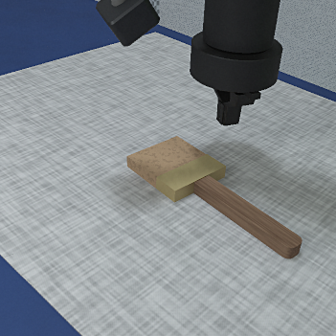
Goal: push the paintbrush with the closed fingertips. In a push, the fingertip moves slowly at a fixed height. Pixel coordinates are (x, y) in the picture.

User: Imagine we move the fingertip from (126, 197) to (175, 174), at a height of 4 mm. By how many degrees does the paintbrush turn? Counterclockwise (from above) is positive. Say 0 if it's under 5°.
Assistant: -16
